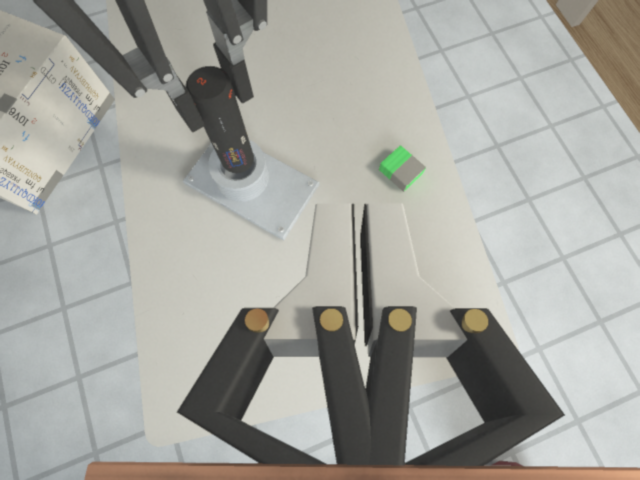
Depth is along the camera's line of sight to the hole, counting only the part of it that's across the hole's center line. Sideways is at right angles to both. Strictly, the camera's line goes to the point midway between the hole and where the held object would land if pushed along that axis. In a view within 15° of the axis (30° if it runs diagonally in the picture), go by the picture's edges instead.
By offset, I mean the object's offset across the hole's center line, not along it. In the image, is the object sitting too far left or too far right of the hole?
Right

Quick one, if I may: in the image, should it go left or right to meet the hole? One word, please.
left

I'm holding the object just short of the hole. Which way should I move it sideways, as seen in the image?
Left.
